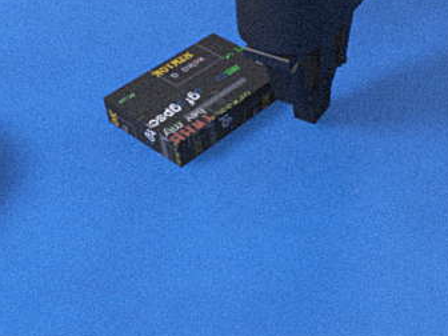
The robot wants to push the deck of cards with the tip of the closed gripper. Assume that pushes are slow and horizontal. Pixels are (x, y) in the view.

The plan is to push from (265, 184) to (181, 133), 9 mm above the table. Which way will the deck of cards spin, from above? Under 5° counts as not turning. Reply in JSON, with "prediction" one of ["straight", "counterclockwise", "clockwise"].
{"prediction": "clockwise"}

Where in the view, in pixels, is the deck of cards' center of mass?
(198, 95)

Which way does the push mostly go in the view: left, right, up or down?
left
